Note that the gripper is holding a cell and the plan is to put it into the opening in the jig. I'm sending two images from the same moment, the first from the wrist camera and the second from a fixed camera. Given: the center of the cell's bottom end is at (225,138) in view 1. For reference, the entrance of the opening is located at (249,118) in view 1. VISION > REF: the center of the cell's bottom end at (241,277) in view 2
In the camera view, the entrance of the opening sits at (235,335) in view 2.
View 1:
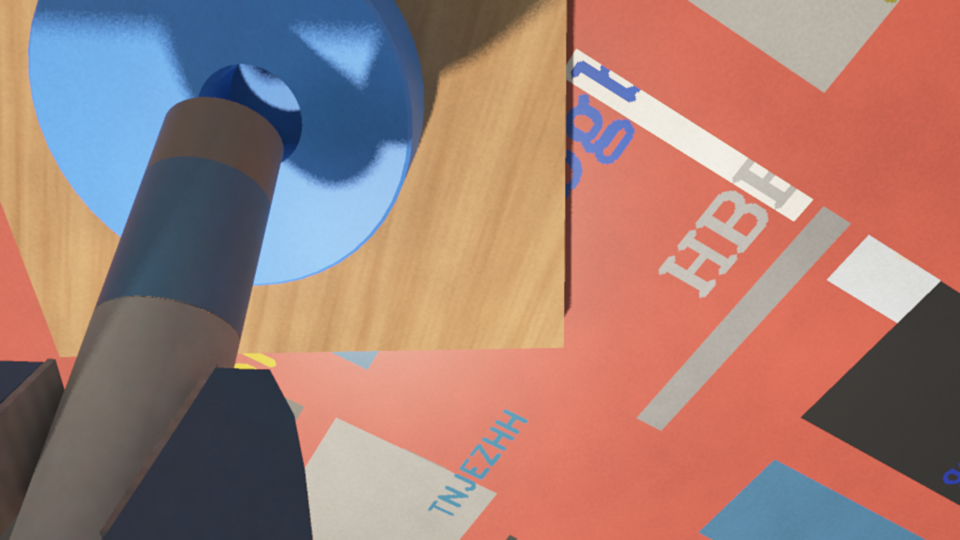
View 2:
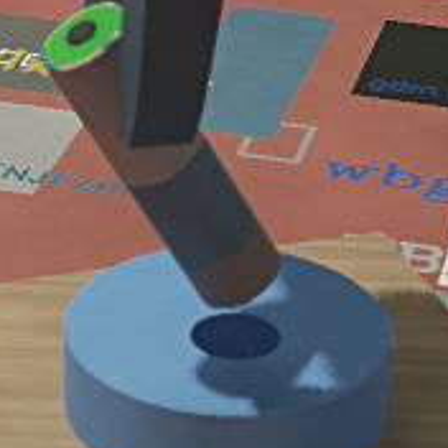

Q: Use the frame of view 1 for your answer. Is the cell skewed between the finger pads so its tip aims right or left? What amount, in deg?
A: 1° left
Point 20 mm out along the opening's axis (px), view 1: (205,150)
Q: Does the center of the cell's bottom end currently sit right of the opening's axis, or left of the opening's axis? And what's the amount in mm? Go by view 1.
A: 1.0 mm right
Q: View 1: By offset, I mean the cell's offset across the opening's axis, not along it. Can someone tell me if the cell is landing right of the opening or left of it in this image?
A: It's landing right of it.
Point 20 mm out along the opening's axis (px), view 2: (239,250)
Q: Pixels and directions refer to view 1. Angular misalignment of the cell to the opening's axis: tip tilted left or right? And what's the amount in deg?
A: 1° left
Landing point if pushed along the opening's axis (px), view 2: (238,338)
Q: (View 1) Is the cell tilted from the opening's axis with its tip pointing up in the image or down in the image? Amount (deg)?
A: 31° up
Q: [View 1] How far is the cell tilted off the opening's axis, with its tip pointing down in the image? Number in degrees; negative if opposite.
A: -31
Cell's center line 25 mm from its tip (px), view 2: (184,189)
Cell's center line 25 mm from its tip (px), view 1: (186,270)
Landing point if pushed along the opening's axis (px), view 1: (254,116)
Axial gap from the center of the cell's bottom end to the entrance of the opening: 14.2 mm
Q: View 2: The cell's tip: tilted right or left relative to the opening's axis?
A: Right
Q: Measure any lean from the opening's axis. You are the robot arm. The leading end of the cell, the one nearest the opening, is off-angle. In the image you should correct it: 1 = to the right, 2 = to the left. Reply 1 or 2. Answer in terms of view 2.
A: 2
